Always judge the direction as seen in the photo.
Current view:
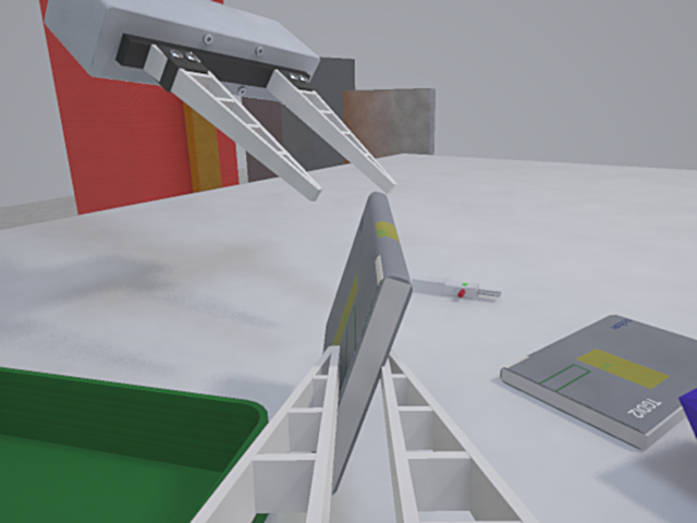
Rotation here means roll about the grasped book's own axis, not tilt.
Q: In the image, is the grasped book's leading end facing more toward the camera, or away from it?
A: Away

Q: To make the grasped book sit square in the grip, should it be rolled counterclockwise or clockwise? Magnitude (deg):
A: Counterclockwise, 19°
